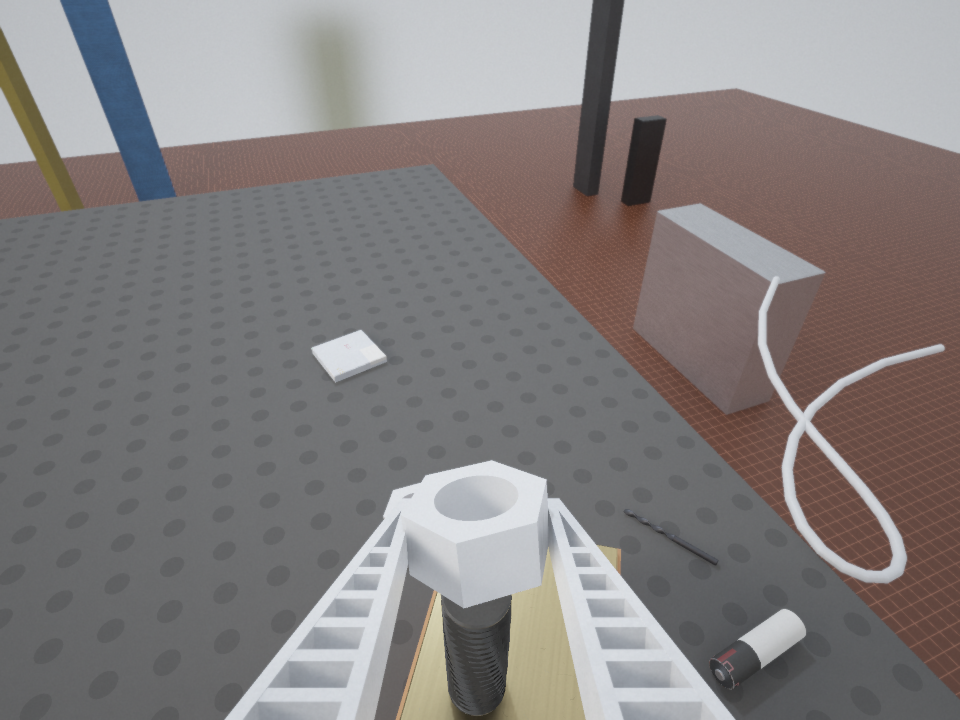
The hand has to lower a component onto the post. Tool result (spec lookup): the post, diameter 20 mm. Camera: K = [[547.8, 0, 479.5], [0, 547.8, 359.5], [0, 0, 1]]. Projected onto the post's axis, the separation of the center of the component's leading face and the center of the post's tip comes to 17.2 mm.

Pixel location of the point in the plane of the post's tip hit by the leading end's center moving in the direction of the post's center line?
[482, 592]
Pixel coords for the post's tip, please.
[476, 592]
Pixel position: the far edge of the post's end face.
[476, 561]
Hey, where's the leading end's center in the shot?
[482, 556]
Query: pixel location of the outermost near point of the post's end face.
[476, 625]
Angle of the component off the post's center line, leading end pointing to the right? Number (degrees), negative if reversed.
5
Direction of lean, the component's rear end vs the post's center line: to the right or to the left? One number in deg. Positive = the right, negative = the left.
-5
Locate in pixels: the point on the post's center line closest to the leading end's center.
[476, 556]
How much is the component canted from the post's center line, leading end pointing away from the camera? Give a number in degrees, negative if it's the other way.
-21
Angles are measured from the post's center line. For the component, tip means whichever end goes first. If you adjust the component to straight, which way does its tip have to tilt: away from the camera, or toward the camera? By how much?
Away from the camera, 21 degrees
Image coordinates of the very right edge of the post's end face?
[509, 592]
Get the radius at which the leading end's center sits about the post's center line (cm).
0.16
